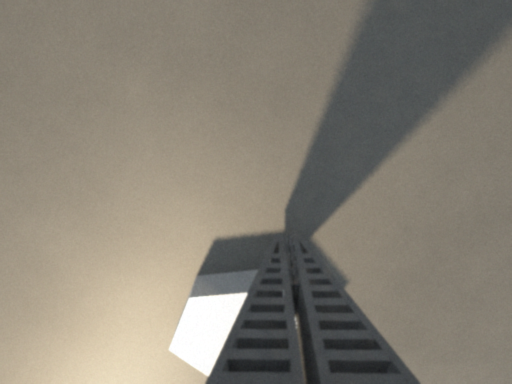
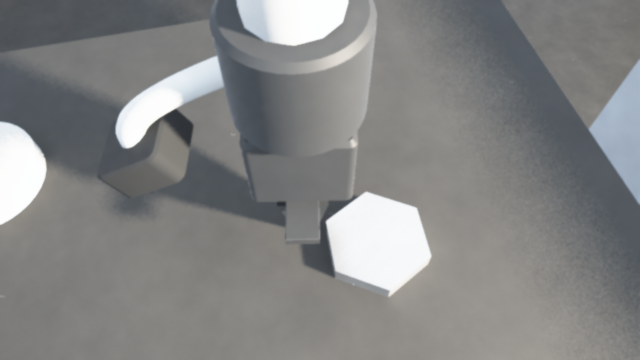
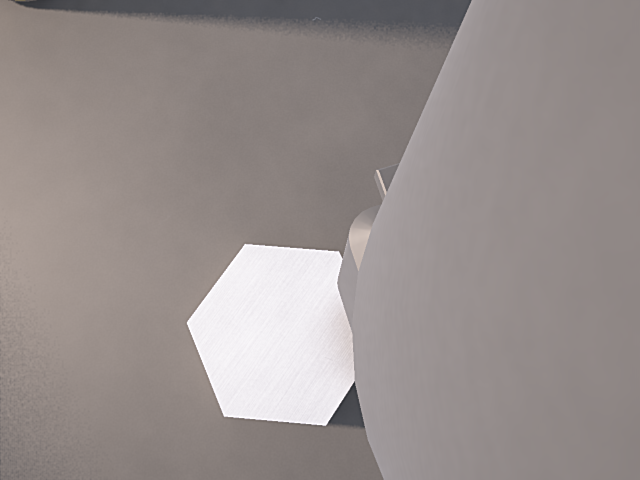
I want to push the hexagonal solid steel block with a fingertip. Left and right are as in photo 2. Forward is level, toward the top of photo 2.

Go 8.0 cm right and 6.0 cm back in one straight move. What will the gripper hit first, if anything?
The hexagonal solid steel block
